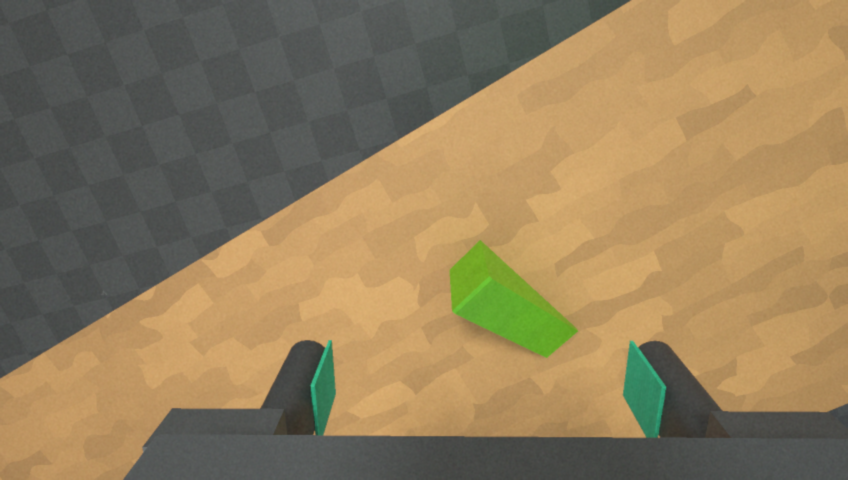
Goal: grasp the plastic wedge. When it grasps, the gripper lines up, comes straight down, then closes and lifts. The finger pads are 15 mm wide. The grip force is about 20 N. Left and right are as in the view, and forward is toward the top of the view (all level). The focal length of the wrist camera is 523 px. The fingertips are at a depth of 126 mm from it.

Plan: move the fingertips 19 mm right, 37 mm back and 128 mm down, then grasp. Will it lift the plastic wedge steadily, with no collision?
Yes
